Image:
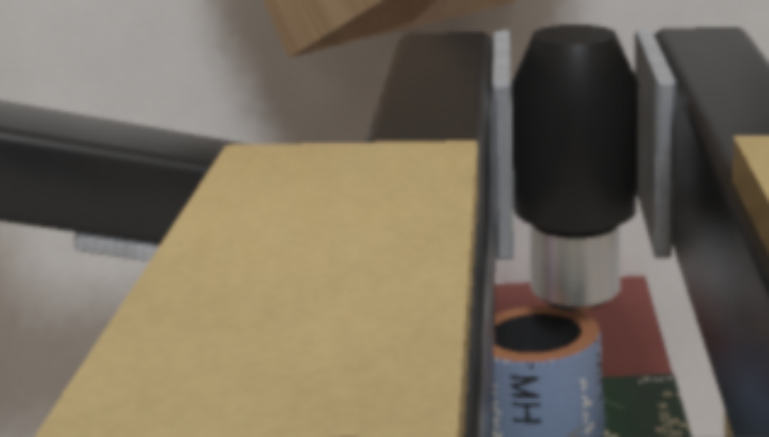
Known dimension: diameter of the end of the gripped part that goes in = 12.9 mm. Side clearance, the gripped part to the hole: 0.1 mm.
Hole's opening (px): (535, 332)
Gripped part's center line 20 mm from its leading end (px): (574, 168)
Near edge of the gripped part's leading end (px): (576, 312)
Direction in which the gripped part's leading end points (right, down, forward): [0.03, 0.96, 0.28]
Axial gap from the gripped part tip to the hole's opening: 3 mm
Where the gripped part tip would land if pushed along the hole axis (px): (576, 315)
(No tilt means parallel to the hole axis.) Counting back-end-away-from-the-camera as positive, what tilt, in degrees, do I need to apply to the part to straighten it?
3 degrees
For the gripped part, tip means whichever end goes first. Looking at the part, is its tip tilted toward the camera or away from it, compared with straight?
away
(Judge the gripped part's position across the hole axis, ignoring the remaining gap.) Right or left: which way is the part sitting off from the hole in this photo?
right
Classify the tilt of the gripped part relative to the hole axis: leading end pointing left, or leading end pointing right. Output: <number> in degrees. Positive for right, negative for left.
-3
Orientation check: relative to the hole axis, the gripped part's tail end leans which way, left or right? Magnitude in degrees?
3 degrees right
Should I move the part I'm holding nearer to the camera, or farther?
I should move it nearer.
